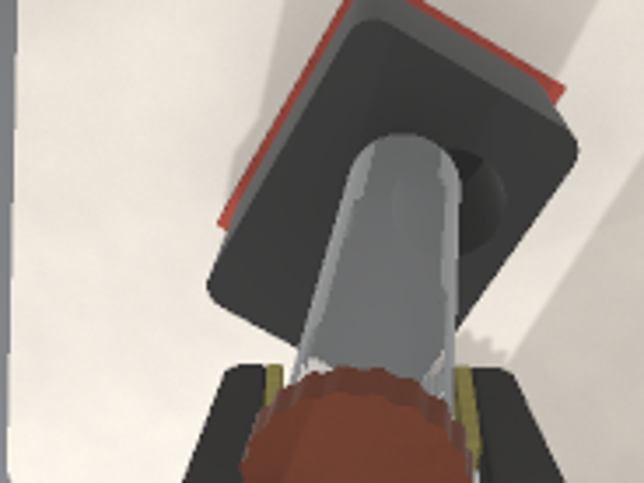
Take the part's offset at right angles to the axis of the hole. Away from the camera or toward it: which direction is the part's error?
Toward the camera.
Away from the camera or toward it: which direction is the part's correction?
Away from the camera.
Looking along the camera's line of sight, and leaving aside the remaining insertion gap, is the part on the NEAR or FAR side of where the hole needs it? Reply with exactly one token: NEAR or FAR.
NEAR
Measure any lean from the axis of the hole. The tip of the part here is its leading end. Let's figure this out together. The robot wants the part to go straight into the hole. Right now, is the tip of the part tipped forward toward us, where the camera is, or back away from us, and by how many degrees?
Forward toward us, 3 degrees.
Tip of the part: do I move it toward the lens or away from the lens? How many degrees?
Away from the lens, 3°
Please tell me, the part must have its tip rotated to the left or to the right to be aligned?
To the left.
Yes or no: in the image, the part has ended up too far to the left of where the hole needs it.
Yes
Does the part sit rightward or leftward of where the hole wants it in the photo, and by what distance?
Leftward, 9.1 mm
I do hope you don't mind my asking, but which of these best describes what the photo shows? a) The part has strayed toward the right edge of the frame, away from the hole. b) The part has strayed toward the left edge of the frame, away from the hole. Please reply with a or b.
b
